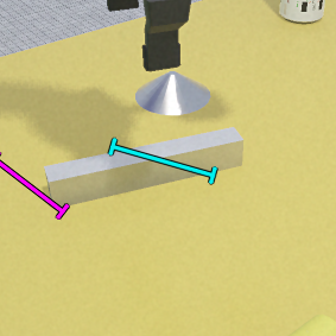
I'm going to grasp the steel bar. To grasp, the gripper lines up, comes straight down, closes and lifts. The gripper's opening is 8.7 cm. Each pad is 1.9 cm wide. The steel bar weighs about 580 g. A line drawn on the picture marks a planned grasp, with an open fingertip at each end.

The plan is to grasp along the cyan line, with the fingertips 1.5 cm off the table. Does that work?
Yes
